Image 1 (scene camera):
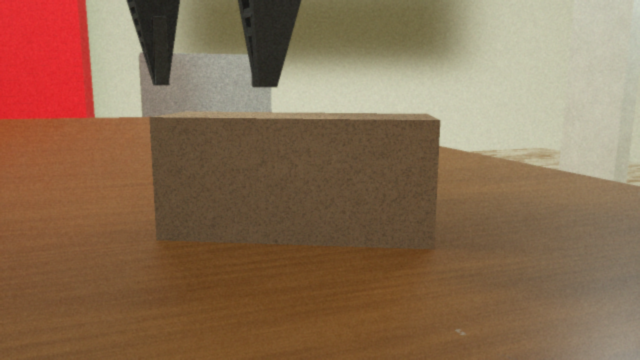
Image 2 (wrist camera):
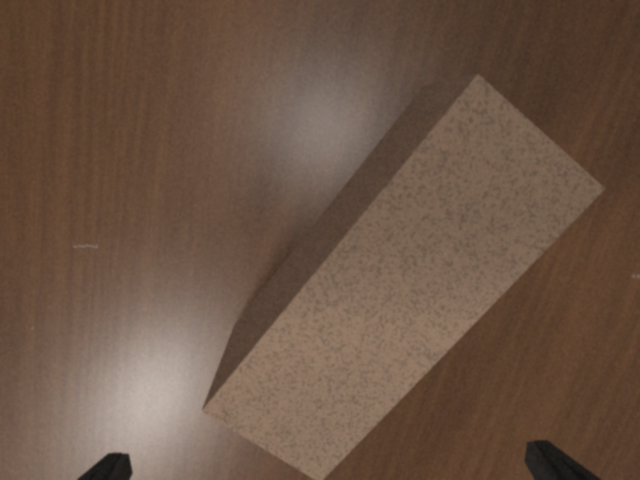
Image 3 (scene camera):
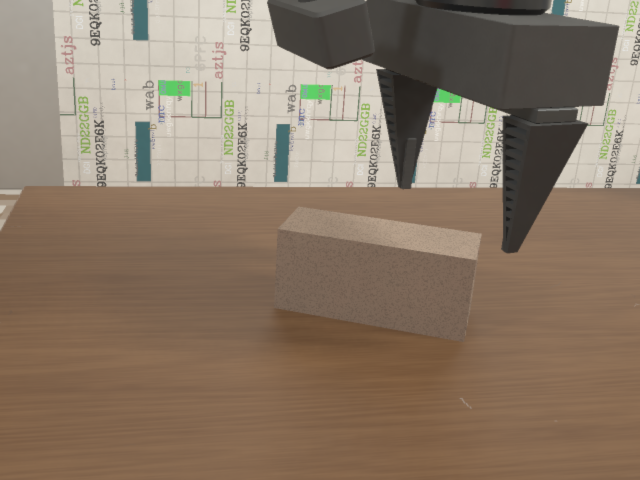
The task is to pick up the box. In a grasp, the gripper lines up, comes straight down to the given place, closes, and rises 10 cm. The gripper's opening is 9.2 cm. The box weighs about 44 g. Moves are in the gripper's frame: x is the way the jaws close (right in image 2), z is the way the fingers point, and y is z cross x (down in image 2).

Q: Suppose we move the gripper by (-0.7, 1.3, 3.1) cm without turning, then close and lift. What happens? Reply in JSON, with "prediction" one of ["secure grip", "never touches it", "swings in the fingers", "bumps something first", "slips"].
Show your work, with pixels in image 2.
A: Open fingertips: (155, 418) and (450, 409)
Their height above the table: 2.5 cm
Way in: clear.
The fingers overlap it by 2.0 cm from their tips.
They meet a corner or a slope.
That's too steep for friction to hold.
Answer: {"prediction": "slips"}
